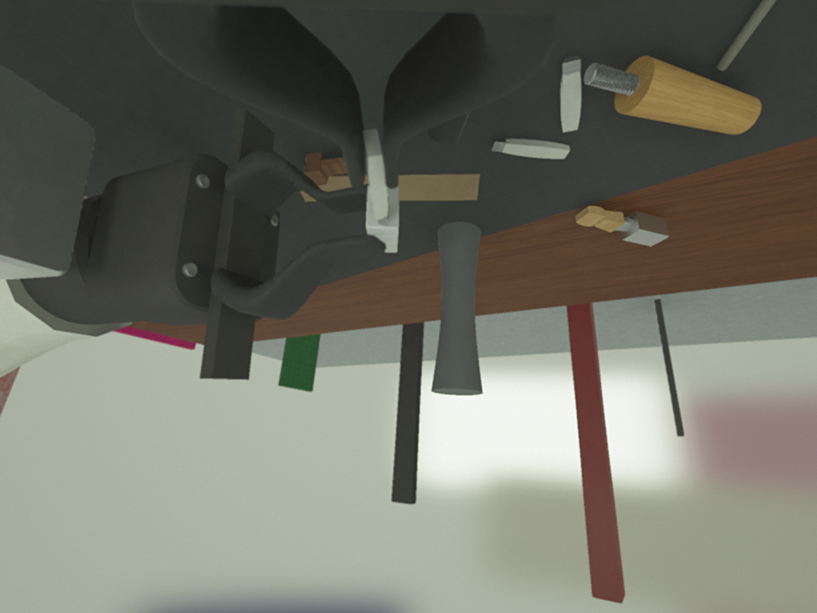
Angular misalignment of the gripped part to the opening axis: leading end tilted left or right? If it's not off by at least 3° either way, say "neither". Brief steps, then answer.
Leading end at (381, 216)
30 mm back along its center line: (375, 166)
If it were straight, that would be at (378, 166)
The difference has a component of 3.1 px left
At about 4.11 px/mm, that's 3.1 / 4.11 = 0.8 mm
Its tail end leans asin(0.8 / 30) = 2° that way, so its leading end points right
So: neither
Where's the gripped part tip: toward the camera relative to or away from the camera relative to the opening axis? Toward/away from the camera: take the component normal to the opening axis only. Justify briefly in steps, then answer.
Leading end at (381, 216), opening at (382, 206)
Gap along the axis ≈ 0.2 mm
Pushed straight in, it lands at (381, 217)
Its miss has a component of 11.1 px toward the camera
Scale that way ≈ 2.93 px/mm
Offset = 11.1 / 2.93 = 3.8 mm
So: toward
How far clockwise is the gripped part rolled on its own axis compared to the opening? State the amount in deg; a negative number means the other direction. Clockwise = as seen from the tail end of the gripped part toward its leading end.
-12
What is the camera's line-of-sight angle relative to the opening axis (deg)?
25°
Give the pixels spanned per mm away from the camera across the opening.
2.9
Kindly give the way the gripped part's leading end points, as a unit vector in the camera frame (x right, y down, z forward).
[-0.02, 0.23, 0.97]
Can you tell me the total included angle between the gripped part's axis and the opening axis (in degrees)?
1°
